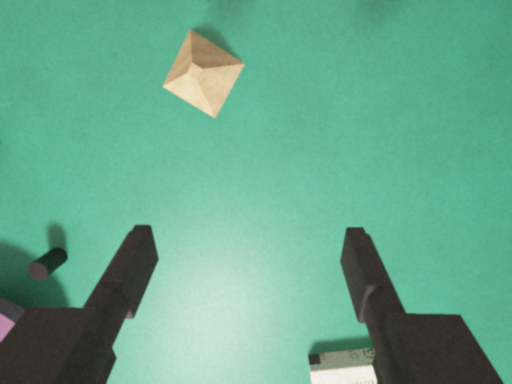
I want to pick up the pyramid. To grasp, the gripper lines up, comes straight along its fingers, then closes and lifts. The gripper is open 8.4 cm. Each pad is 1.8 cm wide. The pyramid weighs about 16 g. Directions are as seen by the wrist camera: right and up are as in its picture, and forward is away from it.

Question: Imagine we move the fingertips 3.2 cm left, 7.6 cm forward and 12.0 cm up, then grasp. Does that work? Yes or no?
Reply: No

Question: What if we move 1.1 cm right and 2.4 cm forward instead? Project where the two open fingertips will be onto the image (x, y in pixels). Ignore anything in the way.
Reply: (190, 235) and (349, 237)

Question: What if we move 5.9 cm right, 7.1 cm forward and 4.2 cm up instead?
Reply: (276, 164) and (399, 165)

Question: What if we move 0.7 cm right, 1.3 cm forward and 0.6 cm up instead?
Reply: (178, 225) and (348, 227)
